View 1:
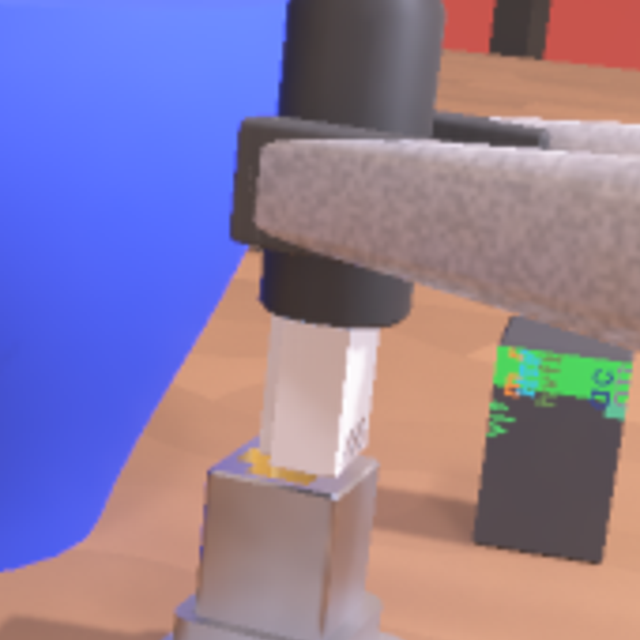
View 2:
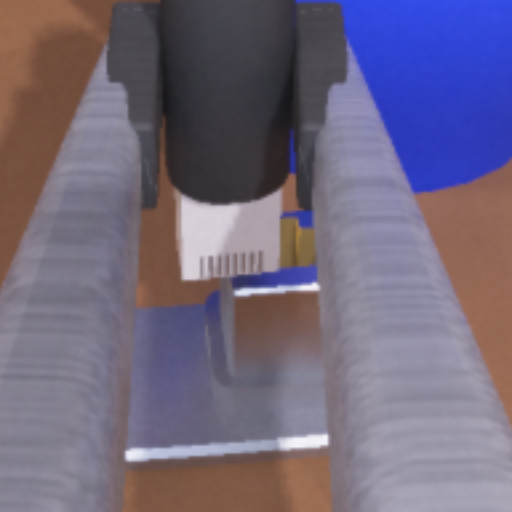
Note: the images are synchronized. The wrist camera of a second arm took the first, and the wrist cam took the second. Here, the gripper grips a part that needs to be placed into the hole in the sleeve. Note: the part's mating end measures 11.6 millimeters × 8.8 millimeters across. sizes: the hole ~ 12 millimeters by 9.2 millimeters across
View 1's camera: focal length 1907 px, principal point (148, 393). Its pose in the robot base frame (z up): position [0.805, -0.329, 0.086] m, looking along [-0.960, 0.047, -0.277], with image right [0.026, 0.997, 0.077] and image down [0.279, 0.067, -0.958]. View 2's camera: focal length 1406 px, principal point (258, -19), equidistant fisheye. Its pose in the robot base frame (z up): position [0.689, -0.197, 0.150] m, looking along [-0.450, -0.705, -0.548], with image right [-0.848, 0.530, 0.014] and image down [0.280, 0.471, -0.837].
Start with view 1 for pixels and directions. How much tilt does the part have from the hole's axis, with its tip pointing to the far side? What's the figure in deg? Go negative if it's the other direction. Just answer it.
0

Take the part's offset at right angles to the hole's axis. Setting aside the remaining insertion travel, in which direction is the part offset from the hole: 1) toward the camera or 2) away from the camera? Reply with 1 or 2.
1

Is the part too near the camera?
Yes

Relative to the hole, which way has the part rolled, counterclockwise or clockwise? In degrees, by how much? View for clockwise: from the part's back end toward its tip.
counterclockwise, 3°

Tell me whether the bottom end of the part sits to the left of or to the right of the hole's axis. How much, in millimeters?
right, 2.3 mm

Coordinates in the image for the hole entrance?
(295, 463)

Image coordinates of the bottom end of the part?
(318, 457)

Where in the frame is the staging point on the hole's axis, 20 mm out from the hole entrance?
(314, 276)

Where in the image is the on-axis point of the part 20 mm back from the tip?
(339, 260)

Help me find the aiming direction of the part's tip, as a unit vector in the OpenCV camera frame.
[-0.08, 0.96, 0.28]

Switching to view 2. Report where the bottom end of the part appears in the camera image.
(227, 258)

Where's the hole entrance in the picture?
(282, 248)

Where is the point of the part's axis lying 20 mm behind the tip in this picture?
(227, 132)

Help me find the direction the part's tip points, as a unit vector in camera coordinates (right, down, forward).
[-0.01, 0.84, 0.55]

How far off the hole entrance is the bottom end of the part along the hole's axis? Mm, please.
3.6 mm

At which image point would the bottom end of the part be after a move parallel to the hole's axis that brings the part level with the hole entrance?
(227, 279)

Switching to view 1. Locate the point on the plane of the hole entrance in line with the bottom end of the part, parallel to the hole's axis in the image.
(314, 492)
